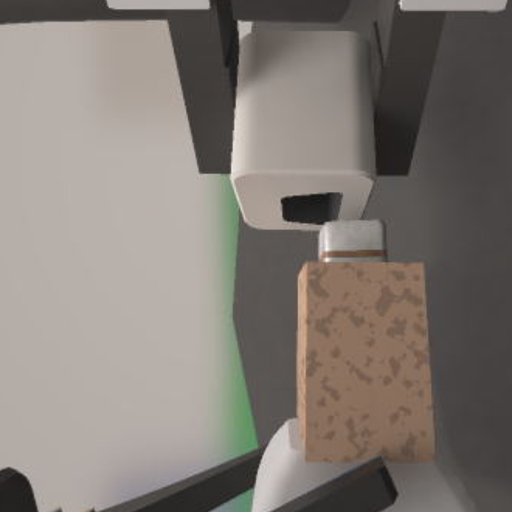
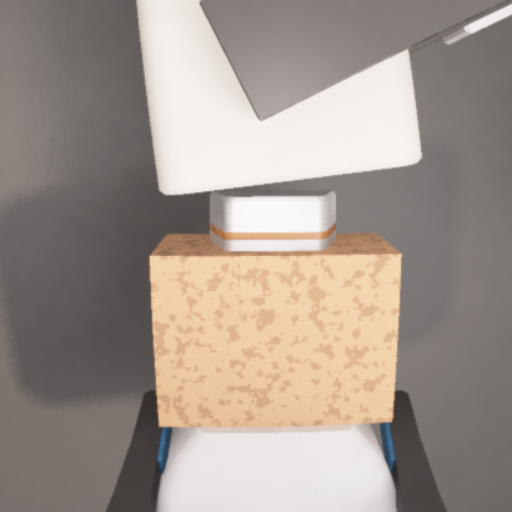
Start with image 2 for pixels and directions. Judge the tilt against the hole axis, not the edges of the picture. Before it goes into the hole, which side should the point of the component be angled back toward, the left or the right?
It should be angled back toward the left.
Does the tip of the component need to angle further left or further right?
Further left
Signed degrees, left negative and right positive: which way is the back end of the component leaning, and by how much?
-7°
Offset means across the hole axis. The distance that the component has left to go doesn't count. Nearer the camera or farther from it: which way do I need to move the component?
Nearer the camera.
